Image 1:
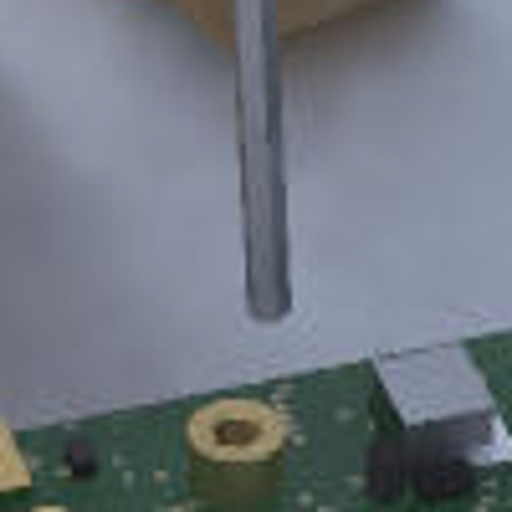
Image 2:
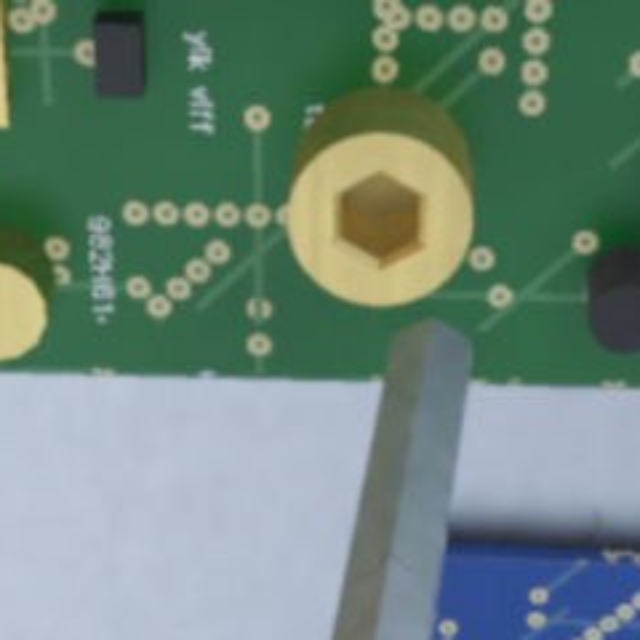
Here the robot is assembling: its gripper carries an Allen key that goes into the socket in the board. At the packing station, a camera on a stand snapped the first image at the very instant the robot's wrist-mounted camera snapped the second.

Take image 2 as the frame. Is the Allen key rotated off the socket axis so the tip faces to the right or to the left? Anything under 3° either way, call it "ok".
Right

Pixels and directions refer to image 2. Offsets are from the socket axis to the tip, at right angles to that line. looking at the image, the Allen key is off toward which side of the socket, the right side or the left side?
the right side

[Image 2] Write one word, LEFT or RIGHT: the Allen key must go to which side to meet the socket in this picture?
LEFT
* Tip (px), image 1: [269, 311]
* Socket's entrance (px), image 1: [236, 430]
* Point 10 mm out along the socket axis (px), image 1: [239, 346]
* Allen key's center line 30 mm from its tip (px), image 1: [255, 47]
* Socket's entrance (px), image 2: [379, 221]
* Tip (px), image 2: [431, 355]
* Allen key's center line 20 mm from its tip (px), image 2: [391, 585]
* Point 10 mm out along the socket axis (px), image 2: [374, 310]
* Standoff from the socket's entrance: 13.7 mm
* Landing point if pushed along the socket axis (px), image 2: [433, 229]
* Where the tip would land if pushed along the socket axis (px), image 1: [265, 426]
